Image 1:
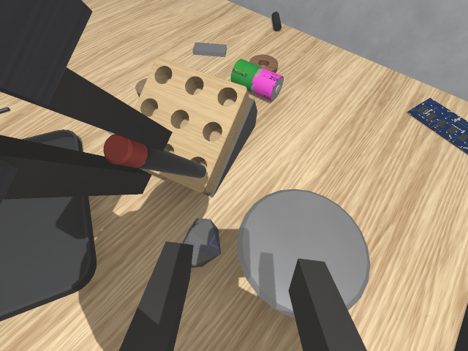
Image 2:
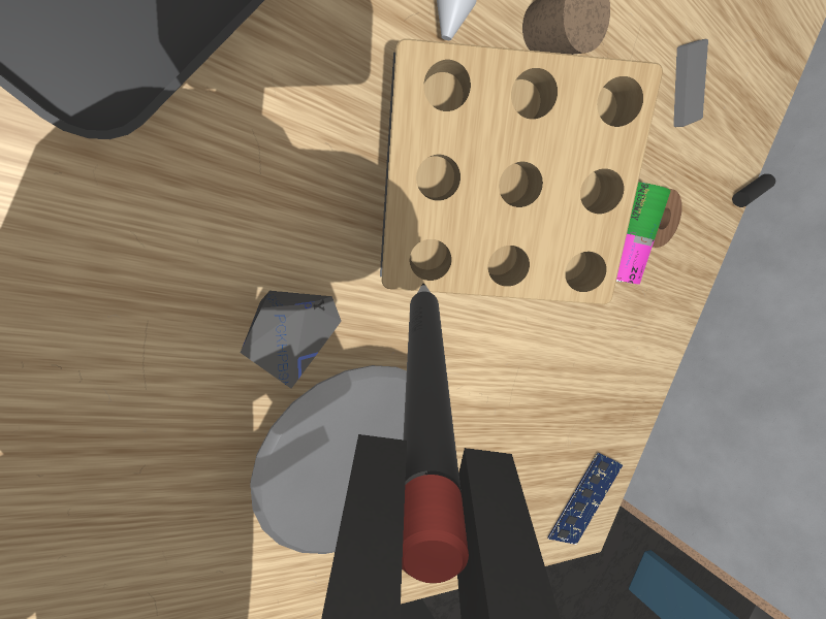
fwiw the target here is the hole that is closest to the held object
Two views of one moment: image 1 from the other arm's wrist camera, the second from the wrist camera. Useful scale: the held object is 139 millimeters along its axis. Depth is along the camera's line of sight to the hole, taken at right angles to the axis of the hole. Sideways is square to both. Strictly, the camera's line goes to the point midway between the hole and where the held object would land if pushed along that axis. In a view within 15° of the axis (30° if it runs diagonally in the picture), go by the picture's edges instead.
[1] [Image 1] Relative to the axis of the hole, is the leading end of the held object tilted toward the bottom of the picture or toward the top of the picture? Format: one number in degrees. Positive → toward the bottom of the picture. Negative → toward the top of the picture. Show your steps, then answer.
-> Leading end at (207, 173)
50 mm back along its center line: (190, 168)
If it were straight, that would be at (186, 164)
The difference has a component of 2.0 px toward the bottom of the picture
At about 1.43 px/mm, that's 2.0 / 1.43 = 1.4 mm
Its tail end leans asin(1.4 / 50) = 2° that way, so its leading end points toward the top of the picture
So: -2
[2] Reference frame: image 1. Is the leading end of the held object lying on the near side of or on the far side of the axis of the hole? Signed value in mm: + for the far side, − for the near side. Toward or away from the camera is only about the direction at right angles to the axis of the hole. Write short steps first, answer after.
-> Leading end at (207, 173), hole at (197, 166)
Gap along the axis ≈ 0.2 mm
Pushed straight in, it lands at (207, 173)
Its miss has a component of 11.6 px to the near side
Scale that way ≈ 1.06 px/mm
Offset = 11.6 / 1.06 = 10.9 mm
So: -10.9
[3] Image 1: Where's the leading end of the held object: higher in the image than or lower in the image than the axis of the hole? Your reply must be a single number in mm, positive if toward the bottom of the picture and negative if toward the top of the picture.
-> 2.1
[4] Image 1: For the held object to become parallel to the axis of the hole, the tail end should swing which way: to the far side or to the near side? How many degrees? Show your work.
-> Leading end at (207, 173)
50 mm back along its center line: (190, 168)
If it were straight, that would be at (186, 164)
The difference has a component of 4.9 px to the near side
At about 1.34 px/mm, that's 4.9 / 1.34 = 3.7 mm
Its tail end leans asin(3.7 / 50) = 4° that way, so its leading end points to the far side
So: Far side, 4 deg
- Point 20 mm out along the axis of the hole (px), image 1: (189, 163)
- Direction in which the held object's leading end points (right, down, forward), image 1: [0.14, 0.05, 0.99]
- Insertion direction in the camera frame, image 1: [0.19, 0.10, 0.98]
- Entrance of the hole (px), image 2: (430, 260)
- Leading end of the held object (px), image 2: (423, 284)
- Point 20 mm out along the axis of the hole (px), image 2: (433, 269)
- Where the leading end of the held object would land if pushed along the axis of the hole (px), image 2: (423, 284)
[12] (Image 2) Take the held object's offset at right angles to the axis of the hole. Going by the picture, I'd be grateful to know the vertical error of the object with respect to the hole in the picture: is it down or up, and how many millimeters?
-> Down, 10.7 mm
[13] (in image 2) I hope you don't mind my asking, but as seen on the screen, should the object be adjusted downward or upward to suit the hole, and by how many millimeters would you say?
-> Upward, 10.7 mm
